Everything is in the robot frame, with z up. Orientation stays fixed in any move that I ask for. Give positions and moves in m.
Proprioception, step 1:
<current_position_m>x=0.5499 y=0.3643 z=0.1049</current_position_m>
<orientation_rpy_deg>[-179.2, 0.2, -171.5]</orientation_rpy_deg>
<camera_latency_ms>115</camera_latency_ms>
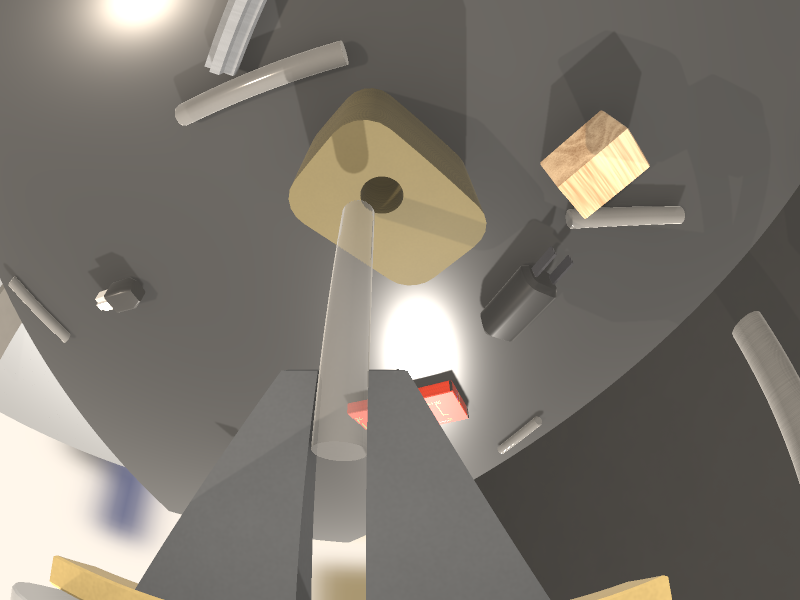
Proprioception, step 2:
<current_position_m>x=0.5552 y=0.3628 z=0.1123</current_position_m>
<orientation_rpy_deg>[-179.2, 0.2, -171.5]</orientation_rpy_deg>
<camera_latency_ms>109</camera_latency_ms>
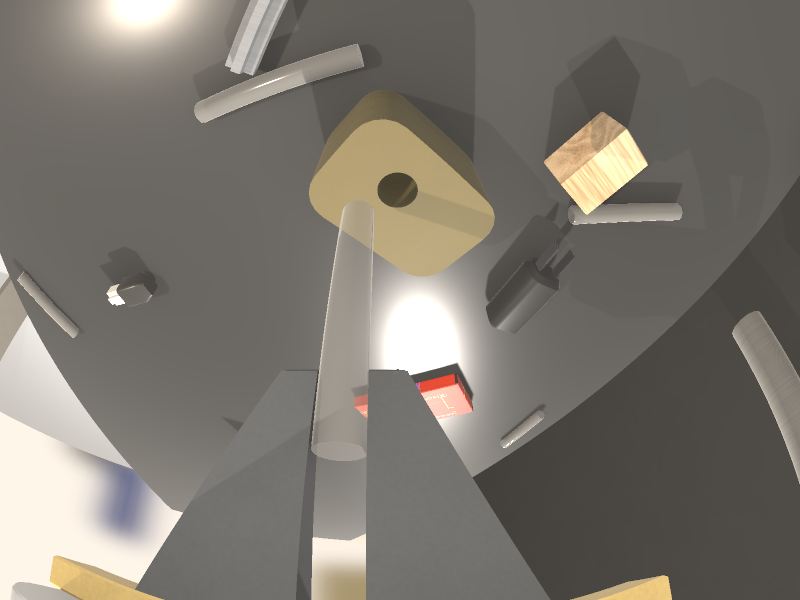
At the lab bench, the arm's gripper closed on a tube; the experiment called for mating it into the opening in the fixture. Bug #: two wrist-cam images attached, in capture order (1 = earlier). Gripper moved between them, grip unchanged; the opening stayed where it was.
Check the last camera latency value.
109 ms
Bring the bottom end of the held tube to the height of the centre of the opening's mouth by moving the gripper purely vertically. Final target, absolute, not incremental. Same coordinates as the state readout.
x=0.5552 y=0.3628 z=0.0968
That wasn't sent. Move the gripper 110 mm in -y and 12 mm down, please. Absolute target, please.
x=0.5552 y=0.2528 z=0.1003
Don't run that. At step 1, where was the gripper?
x=0.5499 y=0.3643 z=0.1049
